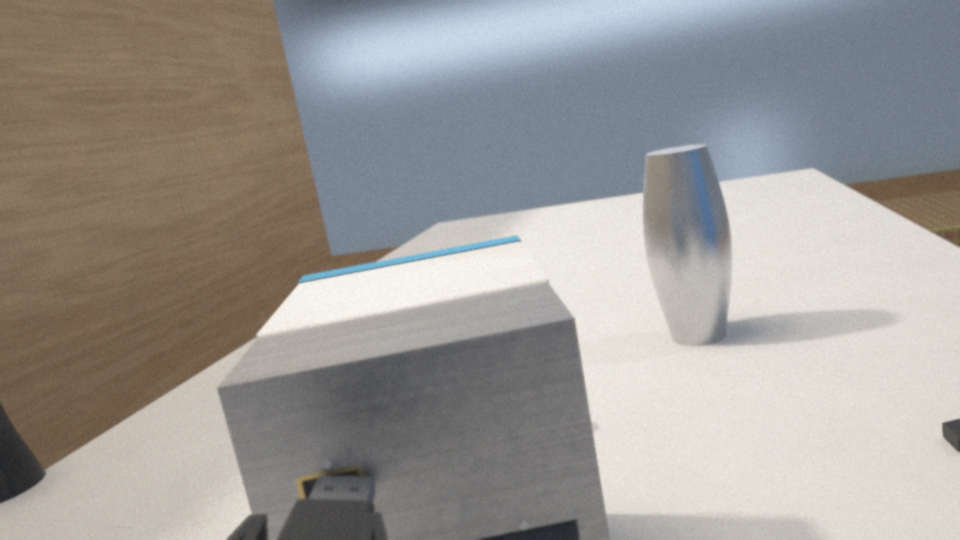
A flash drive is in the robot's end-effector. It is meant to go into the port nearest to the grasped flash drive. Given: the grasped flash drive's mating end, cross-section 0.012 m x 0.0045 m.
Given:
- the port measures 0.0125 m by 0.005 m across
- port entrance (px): [332, 485]
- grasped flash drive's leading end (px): [347, 485]
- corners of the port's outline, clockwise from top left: [300, 480], [357, 469], [362, 490], [306, 501]
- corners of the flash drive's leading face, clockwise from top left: [318, 475], [375, 476], [375, 495], [319, 494]
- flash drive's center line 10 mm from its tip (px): [337, 510]
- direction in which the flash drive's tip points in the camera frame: [0.01, -0.20, 0.98]
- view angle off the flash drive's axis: 30 degrees
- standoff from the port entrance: 0.002 m
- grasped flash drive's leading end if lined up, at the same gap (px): [330, 489]
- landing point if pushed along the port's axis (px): [348, 481]
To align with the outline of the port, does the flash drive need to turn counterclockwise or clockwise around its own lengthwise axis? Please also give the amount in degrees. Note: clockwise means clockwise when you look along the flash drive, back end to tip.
12 degrees counterclockwise
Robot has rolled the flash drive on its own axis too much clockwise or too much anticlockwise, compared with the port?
clockwise
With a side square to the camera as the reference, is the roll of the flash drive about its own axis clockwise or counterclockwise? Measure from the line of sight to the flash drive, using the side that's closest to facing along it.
counterclockwise
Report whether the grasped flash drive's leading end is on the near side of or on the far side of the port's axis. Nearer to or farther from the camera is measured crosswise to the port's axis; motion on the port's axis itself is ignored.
near side
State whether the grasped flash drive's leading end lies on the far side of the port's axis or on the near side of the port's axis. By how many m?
0.002 m to the near side
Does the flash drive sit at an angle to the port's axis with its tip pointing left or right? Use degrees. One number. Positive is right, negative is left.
+4
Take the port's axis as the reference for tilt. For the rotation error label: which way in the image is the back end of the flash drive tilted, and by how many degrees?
Left, 4°
